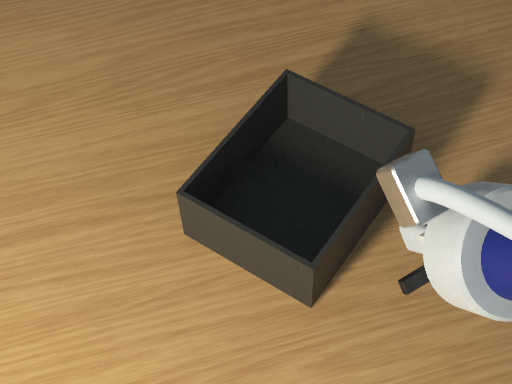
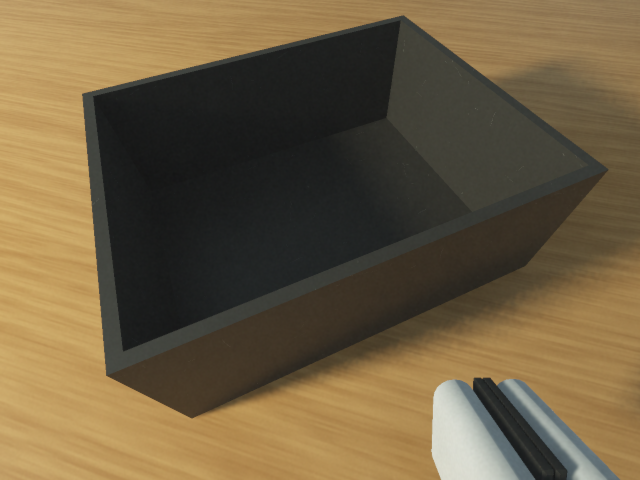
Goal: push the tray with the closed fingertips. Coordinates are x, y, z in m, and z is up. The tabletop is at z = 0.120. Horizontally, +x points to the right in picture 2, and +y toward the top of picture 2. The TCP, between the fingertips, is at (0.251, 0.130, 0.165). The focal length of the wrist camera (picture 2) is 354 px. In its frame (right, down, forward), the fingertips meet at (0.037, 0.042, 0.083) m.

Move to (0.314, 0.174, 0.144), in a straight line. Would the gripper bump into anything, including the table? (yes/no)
no

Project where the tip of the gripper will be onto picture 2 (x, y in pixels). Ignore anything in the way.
(607, 288)

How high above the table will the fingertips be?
0.024 m

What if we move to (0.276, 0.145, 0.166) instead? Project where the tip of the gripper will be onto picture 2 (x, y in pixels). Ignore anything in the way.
(560, 354)

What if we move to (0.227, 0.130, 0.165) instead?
(373, 421)

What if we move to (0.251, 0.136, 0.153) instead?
(458, 404)

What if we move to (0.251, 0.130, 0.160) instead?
(471, 424)

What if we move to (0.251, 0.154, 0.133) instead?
(429, 358)

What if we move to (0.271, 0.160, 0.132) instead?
(483, 342)
